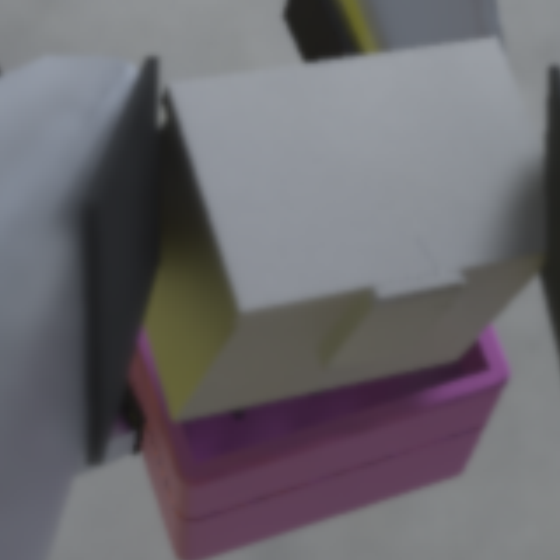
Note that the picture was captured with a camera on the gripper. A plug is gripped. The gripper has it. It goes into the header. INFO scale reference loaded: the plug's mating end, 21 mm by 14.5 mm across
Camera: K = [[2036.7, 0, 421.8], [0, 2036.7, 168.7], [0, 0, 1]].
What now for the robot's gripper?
Swing the plug's tail end 12 degrees to the left and 6 degrees nearer to the camera, pivoting on its leading end. Move the plug 1.9 mm to the right. Then guide it straight in.
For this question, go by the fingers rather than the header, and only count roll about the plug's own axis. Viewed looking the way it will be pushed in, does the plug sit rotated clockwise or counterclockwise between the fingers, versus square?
counterclockwise
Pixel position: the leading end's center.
(286, 294)
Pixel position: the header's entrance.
(310, 317)
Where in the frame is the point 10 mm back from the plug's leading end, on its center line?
(329, 233)
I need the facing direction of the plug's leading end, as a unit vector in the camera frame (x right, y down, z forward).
[-0.33, 0.45, 0.83]
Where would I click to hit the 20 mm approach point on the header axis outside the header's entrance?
(331, 206)
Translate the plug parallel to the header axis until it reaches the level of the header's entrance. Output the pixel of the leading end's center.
(283, 314)
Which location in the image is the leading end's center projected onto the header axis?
(313, 298)
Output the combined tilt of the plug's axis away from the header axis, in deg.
13 degrees
